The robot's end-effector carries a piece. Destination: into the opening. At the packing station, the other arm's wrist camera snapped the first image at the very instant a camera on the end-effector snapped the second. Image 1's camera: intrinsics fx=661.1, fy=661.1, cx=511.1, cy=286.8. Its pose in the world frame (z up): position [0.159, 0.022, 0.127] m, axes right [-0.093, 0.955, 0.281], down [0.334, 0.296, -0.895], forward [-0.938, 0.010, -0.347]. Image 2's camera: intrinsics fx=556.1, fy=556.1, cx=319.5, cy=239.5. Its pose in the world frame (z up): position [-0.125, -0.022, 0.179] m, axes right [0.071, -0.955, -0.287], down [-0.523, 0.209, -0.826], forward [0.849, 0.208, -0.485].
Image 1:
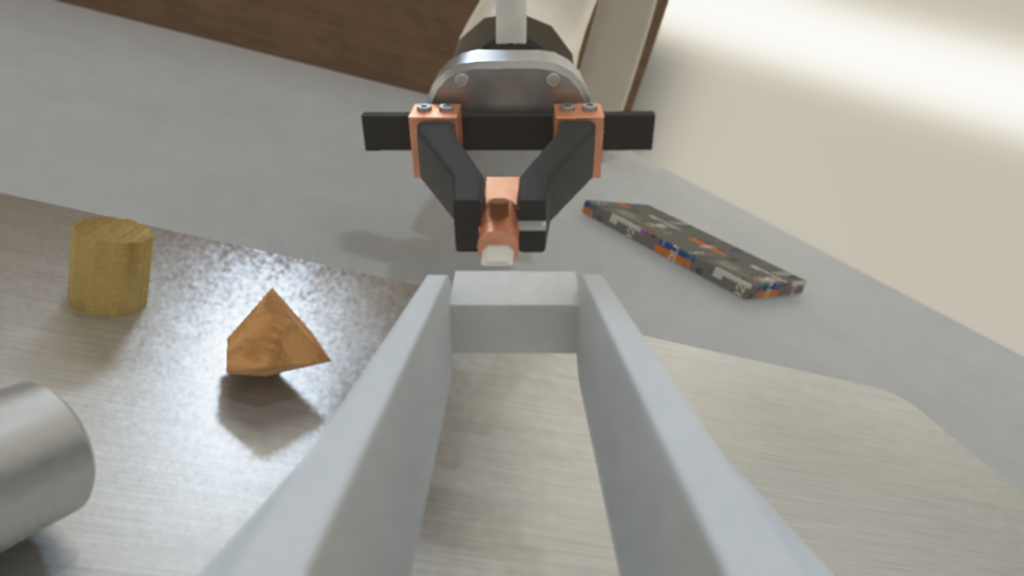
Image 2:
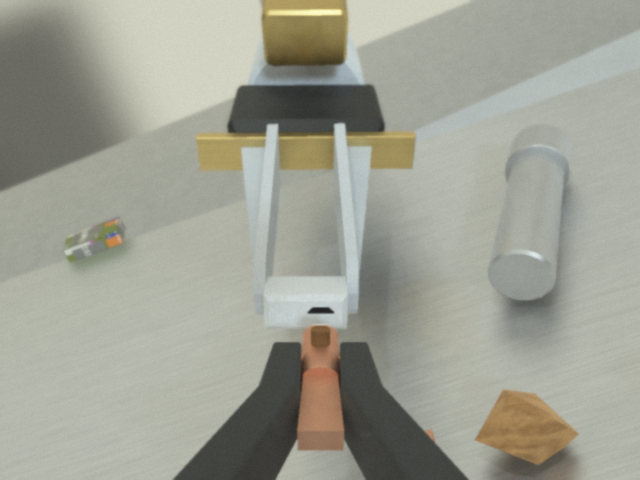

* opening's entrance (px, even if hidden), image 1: (494, 285)
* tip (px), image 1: (496, 263)
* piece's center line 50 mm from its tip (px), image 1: (503, 185)
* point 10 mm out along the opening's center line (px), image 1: (496, 264)
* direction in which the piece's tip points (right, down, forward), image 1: [-0.02, 0.51, -0.86]
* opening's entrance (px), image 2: (320, 310)
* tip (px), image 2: (320, 326)
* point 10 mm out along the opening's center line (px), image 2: (320, 325)
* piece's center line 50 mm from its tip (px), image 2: (320, 438)
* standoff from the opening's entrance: 10.5 mm
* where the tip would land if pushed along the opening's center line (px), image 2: (320, 310)
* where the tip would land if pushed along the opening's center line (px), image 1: (494, 285)
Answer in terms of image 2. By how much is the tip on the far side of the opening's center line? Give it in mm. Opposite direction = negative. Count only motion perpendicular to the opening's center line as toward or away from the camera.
-0.1
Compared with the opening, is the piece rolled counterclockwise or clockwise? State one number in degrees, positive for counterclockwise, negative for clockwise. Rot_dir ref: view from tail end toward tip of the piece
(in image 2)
0
